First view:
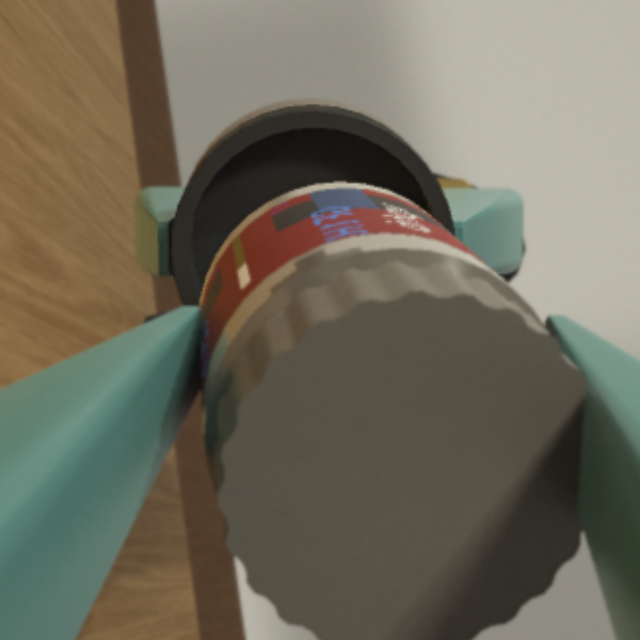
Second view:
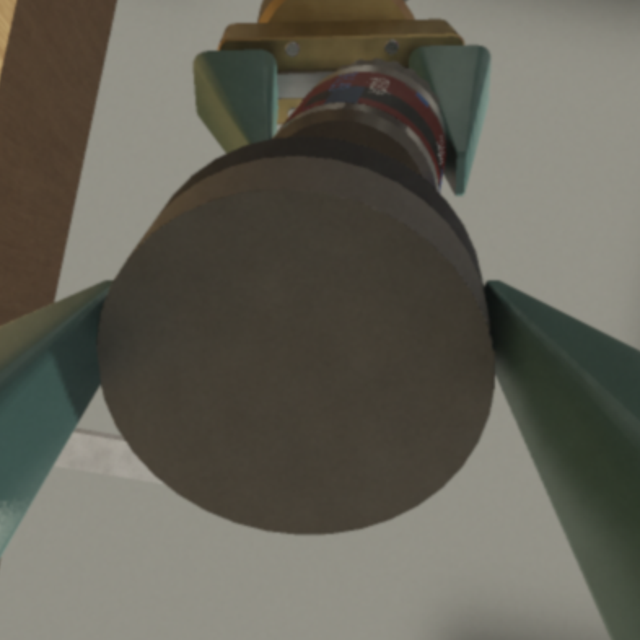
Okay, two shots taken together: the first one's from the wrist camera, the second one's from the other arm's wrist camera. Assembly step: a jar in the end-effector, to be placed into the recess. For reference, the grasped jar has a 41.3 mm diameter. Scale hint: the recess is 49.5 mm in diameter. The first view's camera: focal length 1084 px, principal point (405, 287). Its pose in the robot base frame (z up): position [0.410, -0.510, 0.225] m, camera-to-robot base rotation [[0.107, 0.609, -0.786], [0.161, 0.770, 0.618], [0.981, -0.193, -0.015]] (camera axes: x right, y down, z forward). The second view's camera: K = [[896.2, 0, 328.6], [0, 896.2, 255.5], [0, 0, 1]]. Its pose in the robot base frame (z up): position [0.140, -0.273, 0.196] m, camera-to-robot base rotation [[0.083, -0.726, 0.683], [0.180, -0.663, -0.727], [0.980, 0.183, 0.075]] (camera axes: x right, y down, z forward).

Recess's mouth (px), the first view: (315, 253)
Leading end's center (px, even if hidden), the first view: (337, 315)
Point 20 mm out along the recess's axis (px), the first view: (319, 278)
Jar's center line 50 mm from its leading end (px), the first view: (399, 443)
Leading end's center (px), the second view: (342, 203)
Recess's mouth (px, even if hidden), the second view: (310, 300)
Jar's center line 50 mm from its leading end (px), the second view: (370, 138)
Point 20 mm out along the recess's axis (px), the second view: (322, 251)
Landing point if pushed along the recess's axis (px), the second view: (318, 313)
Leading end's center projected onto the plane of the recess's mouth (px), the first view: (322, 241)
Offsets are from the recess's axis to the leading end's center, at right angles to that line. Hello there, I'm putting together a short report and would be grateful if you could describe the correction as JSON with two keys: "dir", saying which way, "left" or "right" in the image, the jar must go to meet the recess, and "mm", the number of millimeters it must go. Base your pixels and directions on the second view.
{"dir": "left", "mm": 2}
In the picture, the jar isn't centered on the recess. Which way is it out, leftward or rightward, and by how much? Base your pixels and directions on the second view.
Rightward, 2 mm
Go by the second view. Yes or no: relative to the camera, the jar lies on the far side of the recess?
Yes
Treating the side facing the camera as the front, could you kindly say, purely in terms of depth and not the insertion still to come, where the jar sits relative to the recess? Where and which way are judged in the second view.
Behind it
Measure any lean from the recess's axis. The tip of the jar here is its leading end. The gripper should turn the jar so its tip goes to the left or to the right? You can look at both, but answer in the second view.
So the tip goes to the right.
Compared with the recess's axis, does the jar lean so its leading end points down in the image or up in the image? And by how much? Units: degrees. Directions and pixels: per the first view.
0°
